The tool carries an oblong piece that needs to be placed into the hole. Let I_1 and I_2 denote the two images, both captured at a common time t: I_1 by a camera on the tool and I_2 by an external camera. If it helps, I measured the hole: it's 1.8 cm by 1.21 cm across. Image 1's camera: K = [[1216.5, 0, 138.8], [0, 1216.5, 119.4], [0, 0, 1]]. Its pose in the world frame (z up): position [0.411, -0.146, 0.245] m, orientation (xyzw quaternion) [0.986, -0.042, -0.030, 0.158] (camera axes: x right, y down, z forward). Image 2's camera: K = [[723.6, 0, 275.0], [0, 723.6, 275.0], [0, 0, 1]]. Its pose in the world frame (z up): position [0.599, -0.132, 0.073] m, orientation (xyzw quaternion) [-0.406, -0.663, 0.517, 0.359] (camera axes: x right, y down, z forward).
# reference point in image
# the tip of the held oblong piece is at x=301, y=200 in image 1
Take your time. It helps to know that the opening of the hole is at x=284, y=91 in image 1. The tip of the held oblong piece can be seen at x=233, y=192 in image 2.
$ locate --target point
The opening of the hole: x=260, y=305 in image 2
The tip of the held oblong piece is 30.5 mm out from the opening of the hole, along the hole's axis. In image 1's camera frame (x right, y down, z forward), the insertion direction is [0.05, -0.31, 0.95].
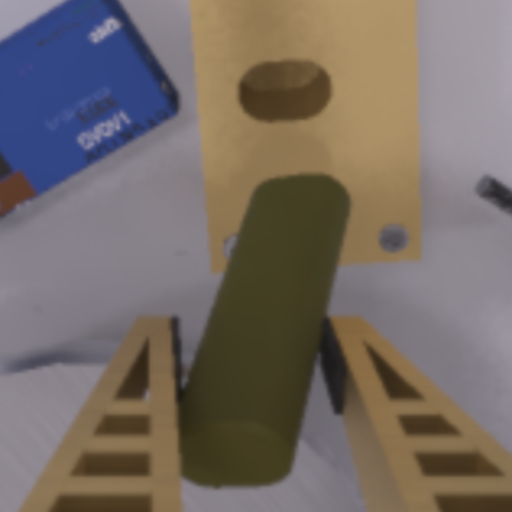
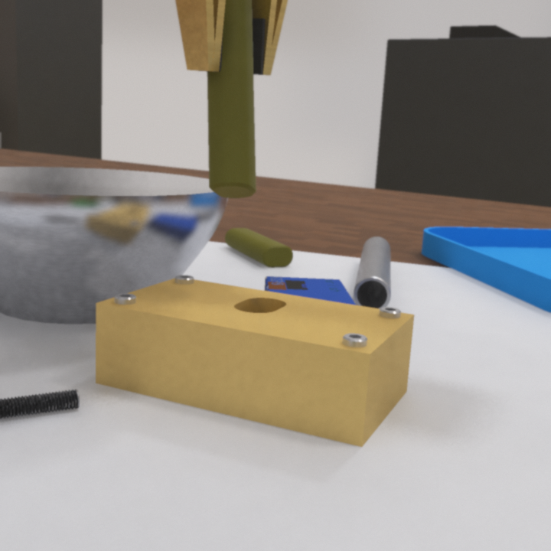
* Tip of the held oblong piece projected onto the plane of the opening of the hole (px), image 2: x=228, y=299
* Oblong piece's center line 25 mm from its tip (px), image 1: x=274, y=292
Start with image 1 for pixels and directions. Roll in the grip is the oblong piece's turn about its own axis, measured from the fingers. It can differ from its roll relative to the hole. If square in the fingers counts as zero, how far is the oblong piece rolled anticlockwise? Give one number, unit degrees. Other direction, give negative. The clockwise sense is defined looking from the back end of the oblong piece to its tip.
19.8
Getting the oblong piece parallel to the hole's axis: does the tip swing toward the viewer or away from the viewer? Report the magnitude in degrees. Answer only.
Away, 9.5°
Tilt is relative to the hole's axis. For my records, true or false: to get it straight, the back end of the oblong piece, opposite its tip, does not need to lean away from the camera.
True
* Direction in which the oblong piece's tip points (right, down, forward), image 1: [0.27, -0.50, 0.82]
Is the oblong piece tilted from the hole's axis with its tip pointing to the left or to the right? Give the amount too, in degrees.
Right, 15.7°
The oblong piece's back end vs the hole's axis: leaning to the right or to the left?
Left
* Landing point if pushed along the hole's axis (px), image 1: x=288, y=141
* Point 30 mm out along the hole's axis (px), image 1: x=296, y=143
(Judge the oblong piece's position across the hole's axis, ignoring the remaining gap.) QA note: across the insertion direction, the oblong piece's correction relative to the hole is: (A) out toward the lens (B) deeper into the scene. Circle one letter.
A
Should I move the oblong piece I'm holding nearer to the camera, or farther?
I should move it nearer.
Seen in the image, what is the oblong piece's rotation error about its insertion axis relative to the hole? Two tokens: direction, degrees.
anticlockwise 12.4
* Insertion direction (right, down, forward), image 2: [-0.06, 0.98, 0.21]
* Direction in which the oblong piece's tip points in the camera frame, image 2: [0.03, 0.99, -0.10]
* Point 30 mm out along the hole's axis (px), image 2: x=266, y=197
